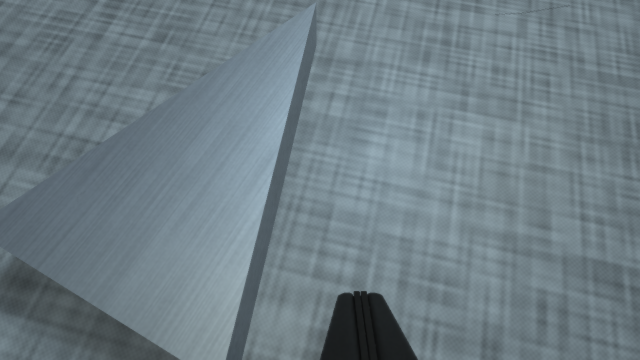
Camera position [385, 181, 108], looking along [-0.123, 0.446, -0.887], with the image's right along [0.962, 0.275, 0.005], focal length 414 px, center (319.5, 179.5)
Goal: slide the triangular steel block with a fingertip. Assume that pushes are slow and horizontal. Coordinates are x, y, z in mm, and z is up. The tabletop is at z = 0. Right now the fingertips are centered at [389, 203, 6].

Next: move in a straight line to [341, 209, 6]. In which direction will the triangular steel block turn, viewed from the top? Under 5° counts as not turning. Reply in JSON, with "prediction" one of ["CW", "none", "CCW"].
{"prediction": "CW"}
